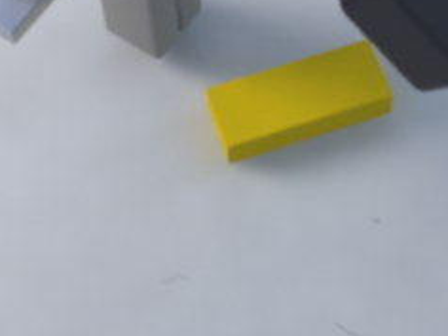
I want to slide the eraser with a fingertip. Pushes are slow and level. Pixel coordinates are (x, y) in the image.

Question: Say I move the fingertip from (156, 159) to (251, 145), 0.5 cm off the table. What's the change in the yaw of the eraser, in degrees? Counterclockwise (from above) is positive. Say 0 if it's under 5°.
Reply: 20
